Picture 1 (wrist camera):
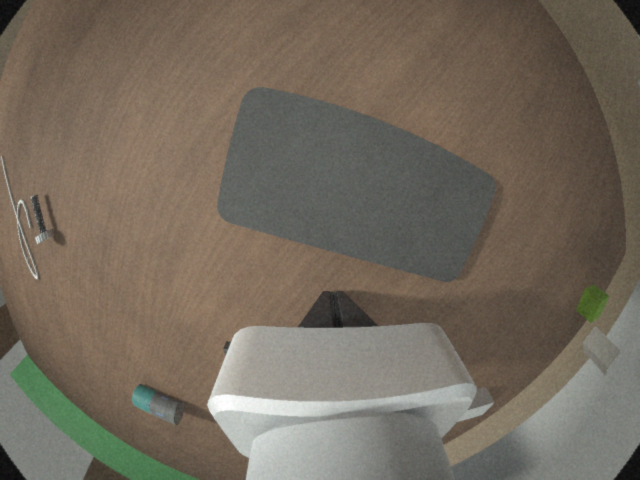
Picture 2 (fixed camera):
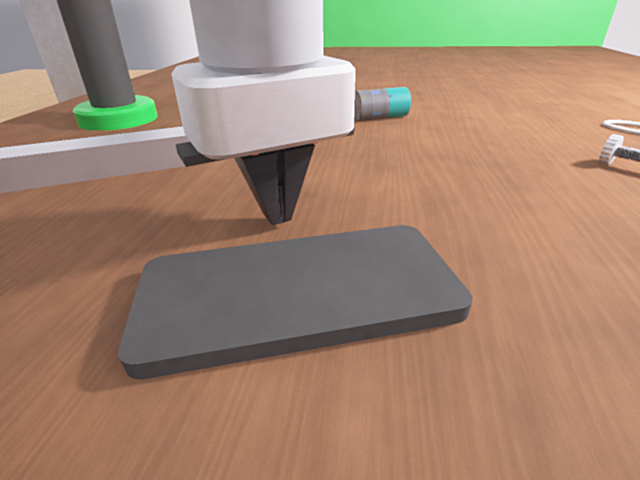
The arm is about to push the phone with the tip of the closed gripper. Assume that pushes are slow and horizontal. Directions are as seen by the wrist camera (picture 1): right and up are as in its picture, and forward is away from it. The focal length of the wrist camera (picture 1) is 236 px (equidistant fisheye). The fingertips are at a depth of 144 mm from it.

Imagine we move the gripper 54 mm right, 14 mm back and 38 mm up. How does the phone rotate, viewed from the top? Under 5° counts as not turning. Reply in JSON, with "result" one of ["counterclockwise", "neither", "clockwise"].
{"result": "counterclockwise"}

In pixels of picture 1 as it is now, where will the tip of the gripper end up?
[425, 240]

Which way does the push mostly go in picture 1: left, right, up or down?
right

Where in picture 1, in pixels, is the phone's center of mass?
[369, 191]
